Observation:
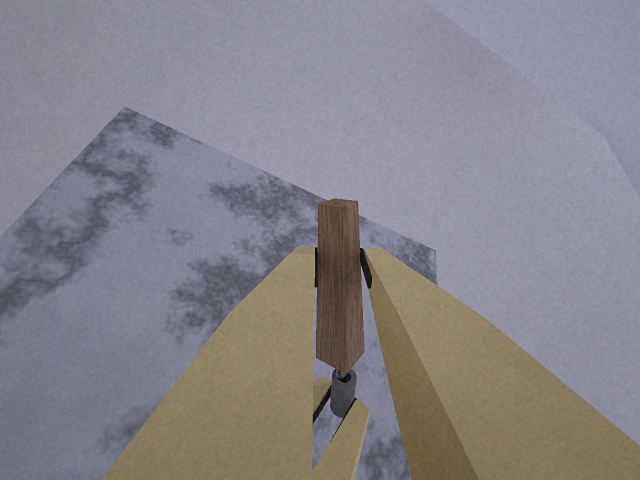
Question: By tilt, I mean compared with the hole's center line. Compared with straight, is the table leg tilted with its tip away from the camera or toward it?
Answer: It's tilted with its tip toward the camera.
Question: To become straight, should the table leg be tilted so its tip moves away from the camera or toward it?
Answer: It should be tilted so its tip moves away from the camera.
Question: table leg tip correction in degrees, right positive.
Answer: -4.3
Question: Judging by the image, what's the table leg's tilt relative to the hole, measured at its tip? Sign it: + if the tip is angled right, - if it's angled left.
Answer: 4.3°
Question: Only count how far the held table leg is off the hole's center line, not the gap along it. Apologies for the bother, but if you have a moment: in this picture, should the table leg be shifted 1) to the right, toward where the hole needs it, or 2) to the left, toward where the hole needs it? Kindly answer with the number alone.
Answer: 1
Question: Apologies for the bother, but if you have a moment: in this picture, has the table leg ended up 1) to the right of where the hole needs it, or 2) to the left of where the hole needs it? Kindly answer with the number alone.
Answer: 2
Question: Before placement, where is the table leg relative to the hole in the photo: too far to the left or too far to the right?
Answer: It's too far to the left.
